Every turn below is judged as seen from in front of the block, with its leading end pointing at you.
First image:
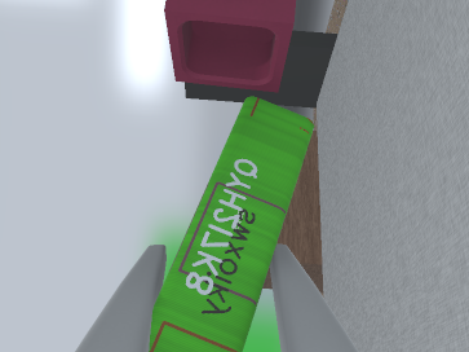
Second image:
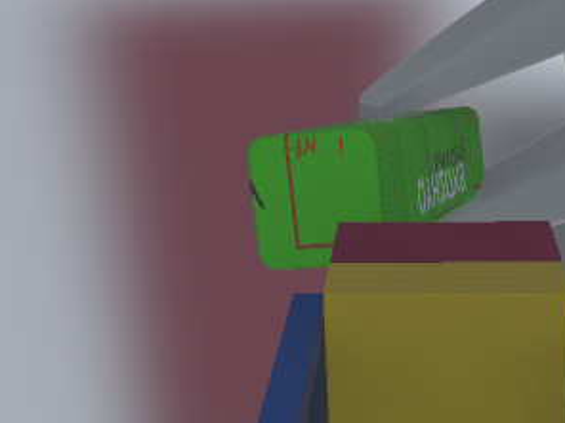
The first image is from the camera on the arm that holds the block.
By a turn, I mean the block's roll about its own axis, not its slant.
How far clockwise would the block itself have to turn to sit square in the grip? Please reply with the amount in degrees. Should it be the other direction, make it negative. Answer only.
+12
